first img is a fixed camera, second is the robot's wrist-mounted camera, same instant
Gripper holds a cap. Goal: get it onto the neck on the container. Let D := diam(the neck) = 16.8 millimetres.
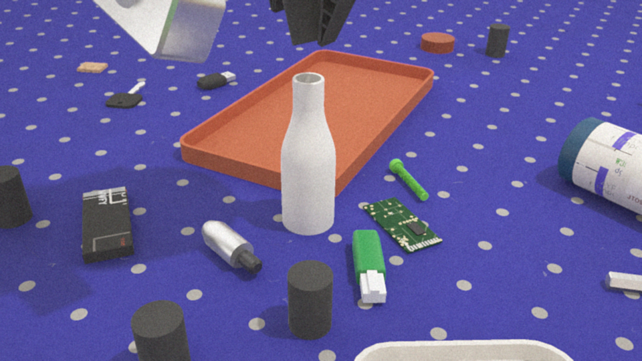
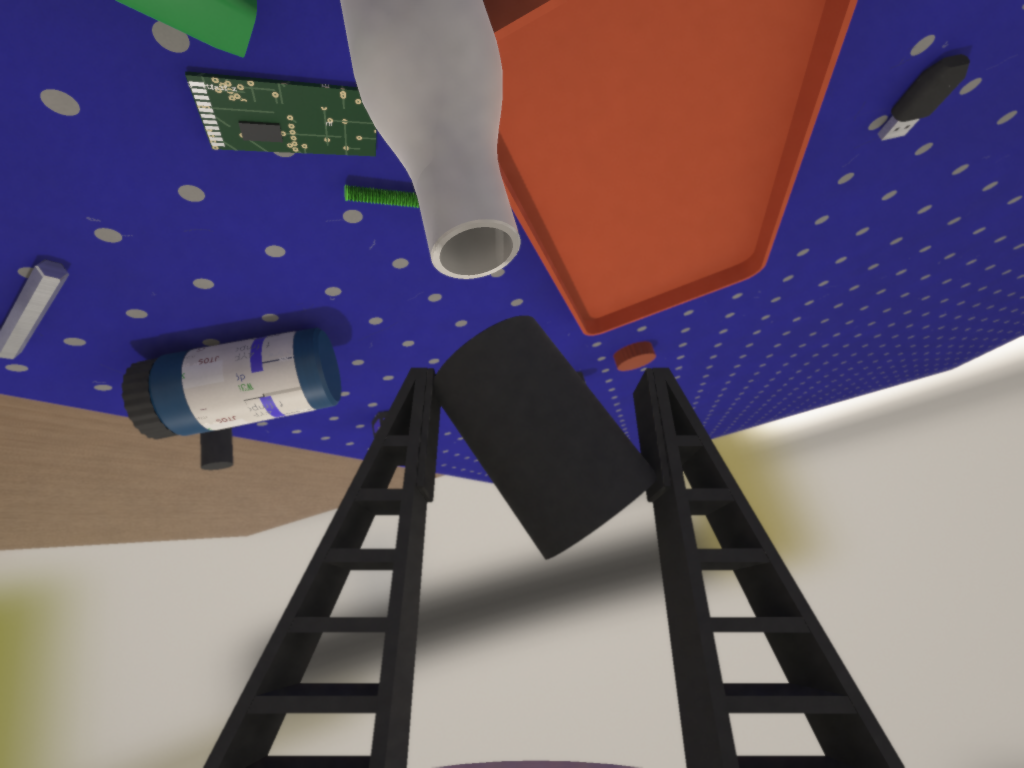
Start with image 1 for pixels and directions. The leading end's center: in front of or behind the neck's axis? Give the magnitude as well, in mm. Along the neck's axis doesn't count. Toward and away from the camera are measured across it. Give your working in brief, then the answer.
Image 1: leading end at [312, 41], neck at [308, 78]
Image 2: leading end at [484, 357], neck at [476, 252]
Let g be the gap along the axis, d the offset away from image 1's camera, and s the offset to the right in image 1
s ≈ 2.2 mm
In image 1 it looks 18.3 mm out along the axis: 0.93 g + 0.37 d = 18.3
In image 2 it looks -3.2 mm across the axis (right is positive): 0.68 d - 0.73 s = -3.2
Solving: g = 20.6 mm, d = -2.3 mm
Answer: in front, 2.3 mm

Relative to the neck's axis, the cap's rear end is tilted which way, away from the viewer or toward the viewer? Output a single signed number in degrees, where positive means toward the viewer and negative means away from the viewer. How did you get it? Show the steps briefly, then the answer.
Leading end at [312, 41]
10 mm back along its center line: [308, 21]
If it were straight, that would be at [312, 21]
The difference has a component of 1.7 px away from the viewer
At about 0.58 px/mm, that's 1.7 / 0.58 = 2.9 mm
Its rear end leans asin(2.9 / 10) = 17° that way, so its leading end points toward the viewer
Answer: -17

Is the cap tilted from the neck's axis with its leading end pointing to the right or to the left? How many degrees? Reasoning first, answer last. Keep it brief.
Leading end at [312, 41]
10 mm back along its center line: [308, 21]
If it were straight, that would be at [312, 21]
The difference has a component of 4.3 px to the left
At about 2.01 px/mm, that's 4.3 / 2.01 = 2.1 mm
Its rear end leans asin(2.1 / 10) = 12° that way, so its leading end points to the right
Answer: right, 12°
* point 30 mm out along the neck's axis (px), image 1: [308, 21]
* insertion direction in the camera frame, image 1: [-0.02, 0.84, 0.54]
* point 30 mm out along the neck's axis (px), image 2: [516, 404]
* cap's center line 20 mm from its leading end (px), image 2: [555, 454]
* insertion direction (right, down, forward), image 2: [-0.24, -0.91, 0.33]
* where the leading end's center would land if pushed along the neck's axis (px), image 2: [459, 256]
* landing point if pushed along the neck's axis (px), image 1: [312, 79]
